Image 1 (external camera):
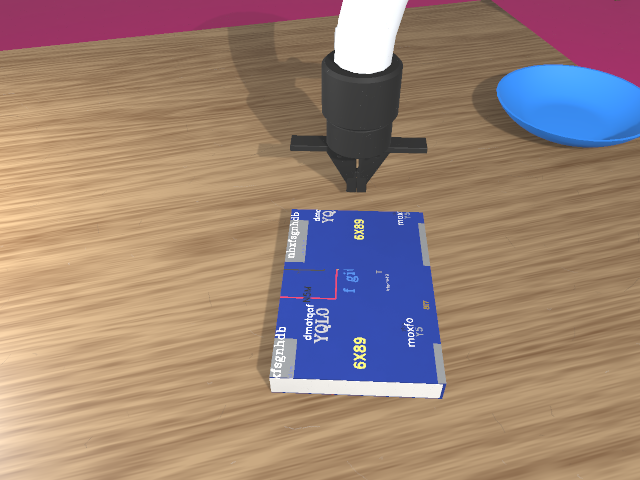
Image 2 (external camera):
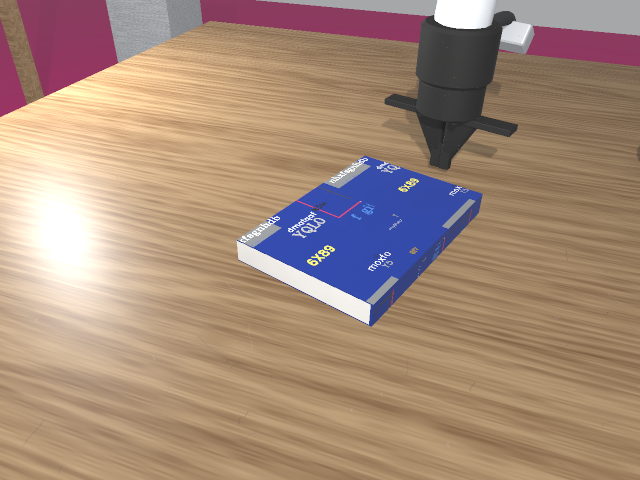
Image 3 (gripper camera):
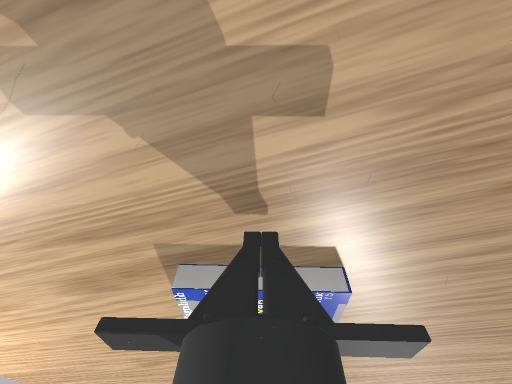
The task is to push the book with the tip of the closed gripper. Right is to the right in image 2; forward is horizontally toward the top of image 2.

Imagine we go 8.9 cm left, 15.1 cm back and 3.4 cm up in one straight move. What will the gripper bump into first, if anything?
The book
